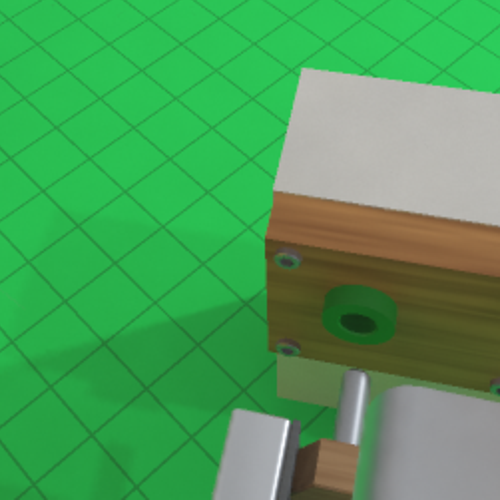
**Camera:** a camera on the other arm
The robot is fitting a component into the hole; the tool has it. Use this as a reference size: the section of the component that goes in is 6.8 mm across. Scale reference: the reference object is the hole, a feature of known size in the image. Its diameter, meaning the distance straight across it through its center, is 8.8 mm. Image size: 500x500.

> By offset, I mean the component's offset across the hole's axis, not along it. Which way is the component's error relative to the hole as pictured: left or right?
Right
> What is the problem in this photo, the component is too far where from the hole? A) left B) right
B
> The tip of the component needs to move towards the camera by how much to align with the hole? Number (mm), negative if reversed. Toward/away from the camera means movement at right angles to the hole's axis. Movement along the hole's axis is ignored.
1.1
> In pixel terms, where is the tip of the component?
[357, 373]
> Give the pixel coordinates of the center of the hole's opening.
[357, 325]
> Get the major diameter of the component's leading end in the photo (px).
20 px
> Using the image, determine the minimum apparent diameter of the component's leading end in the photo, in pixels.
9 px
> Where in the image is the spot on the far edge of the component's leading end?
[356, 377]
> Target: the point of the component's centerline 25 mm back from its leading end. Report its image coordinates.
[341, 482]
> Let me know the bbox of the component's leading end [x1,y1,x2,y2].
[347, 368, 367, 378]
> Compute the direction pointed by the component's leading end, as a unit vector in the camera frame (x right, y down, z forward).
[0.22, -0.71, 0.67]
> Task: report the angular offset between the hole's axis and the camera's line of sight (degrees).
60°
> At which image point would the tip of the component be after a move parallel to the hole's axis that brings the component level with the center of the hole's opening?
[364, 328]
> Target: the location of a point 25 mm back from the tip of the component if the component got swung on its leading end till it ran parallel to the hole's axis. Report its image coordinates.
[341, 480]
